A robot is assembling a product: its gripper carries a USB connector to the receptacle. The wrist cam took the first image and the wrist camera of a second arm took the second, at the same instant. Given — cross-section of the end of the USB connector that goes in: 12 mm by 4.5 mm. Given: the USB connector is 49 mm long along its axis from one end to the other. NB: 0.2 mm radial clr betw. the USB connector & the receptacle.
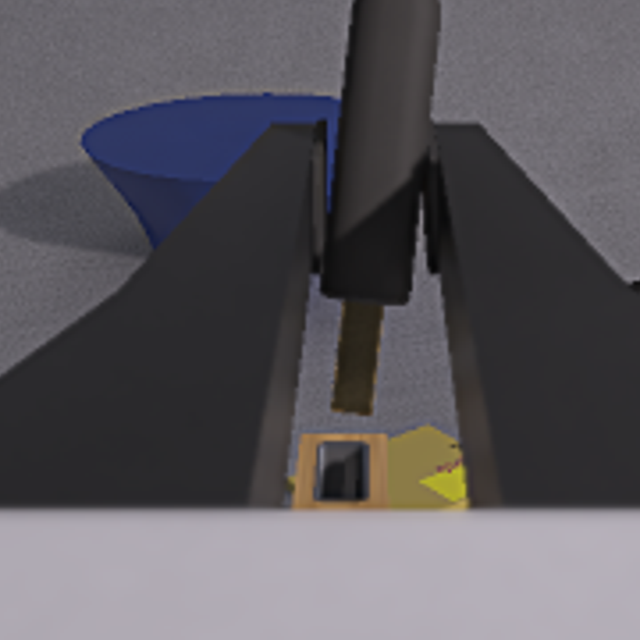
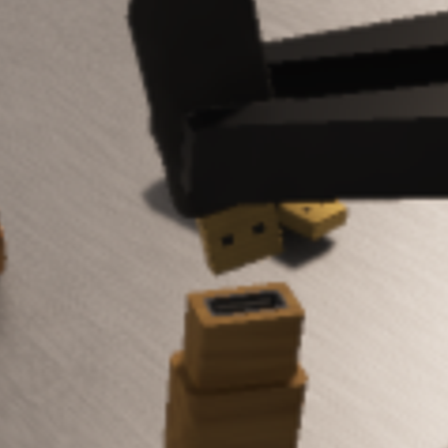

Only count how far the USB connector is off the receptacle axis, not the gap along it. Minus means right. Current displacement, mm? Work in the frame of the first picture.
-1 mm
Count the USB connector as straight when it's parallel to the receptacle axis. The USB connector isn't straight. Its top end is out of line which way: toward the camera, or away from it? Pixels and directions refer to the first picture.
away
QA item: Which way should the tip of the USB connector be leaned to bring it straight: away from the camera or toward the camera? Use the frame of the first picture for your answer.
The tip should be leaned 15° away from the camera.
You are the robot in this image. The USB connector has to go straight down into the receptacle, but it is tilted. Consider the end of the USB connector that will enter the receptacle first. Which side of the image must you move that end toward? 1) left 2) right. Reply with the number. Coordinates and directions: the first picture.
2
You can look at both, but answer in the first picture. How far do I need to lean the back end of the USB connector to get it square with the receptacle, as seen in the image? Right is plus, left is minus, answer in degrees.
-7°
